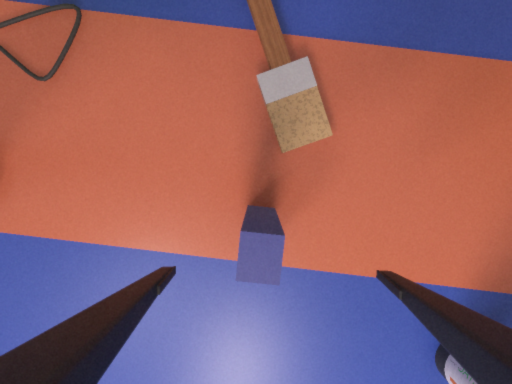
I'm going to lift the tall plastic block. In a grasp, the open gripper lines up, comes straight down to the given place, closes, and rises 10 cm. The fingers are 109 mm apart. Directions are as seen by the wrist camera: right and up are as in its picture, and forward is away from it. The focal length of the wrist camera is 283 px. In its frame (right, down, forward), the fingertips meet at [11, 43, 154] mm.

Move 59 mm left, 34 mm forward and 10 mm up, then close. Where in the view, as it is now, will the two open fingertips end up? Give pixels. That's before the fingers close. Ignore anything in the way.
[101, 241] and [265, 244]

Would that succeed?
No

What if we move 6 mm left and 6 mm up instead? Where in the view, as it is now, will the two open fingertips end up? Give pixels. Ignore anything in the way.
[164, 258] and [364, 262]

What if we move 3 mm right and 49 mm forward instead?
[199, 251] and [351, 253]

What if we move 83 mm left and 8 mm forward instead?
[35, 266] and [225, 269]

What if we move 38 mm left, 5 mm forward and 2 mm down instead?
[111, 271] and [305, 274]

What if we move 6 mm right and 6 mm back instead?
[183, 272] and [391, 276]

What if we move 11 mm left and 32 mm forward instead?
[173, 256] and [339, 259]
